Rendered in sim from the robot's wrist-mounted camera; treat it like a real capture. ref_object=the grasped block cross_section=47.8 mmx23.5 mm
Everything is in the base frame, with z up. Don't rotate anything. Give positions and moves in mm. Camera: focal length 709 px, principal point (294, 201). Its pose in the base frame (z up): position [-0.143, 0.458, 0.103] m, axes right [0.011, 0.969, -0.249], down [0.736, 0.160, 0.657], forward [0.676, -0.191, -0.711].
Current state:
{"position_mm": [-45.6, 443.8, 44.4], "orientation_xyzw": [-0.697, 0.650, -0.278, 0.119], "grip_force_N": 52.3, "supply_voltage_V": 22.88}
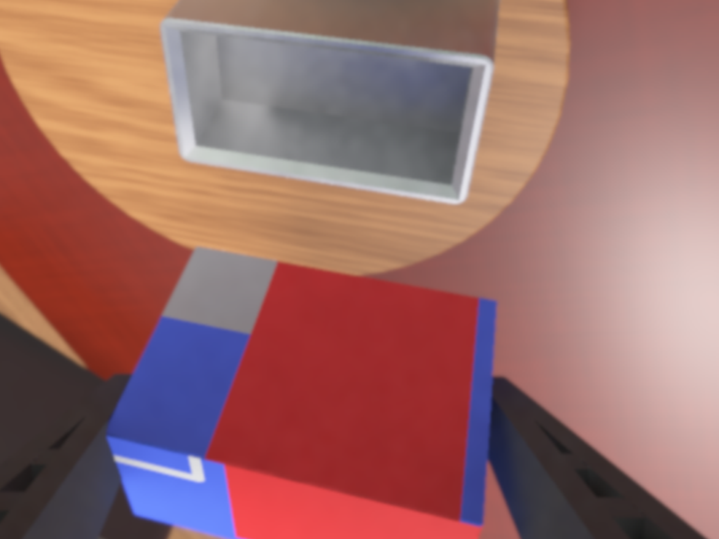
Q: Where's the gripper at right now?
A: [-45.6, 443.8, 44.4]

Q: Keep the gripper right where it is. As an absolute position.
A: [-45.6, 443.8, 44.4]

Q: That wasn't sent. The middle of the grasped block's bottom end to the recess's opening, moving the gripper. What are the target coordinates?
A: [-68.3, 434.3, 20.0]
